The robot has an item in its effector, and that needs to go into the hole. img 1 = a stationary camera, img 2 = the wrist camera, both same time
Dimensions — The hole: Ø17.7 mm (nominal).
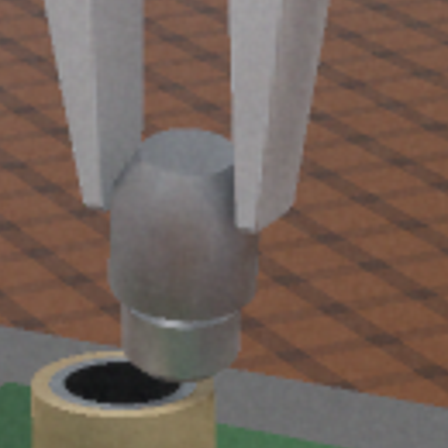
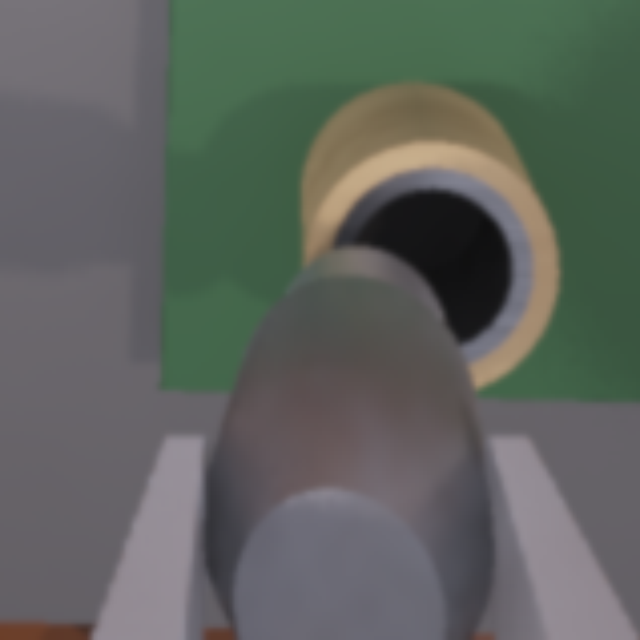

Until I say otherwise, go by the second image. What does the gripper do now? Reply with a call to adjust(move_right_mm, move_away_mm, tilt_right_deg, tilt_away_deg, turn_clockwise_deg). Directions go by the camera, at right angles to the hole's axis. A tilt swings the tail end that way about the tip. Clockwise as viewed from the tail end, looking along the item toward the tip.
adjust(8.3, -2.2, 6, 10, 0)
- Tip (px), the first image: [179, 361]
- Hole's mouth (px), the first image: [122, 383]
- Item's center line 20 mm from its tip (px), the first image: [184, 248]
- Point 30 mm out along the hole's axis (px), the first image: [119, 196]
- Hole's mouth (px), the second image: [431, 269]
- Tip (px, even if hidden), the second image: [362, 326]
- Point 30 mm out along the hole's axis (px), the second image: [493, 517]
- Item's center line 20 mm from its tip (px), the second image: [352, 449]
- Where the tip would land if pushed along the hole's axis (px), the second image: [359, 303]
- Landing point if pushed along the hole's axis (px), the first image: [179, 383]

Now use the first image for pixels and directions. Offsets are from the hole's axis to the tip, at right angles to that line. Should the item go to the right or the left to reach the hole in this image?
The left
